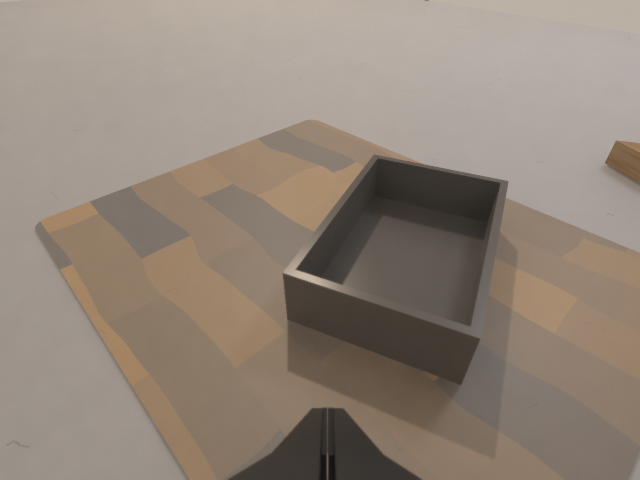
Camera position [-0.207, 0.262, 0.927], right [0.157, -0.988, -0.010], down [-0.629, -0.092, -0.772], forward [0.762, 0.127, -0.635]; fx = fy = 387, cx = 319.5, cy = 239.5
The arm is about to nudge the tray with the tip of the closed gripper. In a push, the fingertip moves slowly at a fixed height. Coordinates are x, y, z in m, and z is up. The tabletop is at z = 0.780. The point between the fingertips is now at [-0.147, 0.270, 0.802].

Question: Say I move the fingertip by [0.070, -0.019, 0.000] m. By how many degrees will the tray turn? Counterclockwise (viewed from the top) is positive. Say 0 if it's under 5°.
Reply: 0

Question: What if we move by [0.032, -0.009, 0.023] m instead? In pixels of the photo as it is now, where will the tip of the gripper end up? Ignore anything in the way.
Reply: [366, 301]

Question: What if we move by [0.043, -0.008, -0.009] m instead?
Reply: [361, 333]
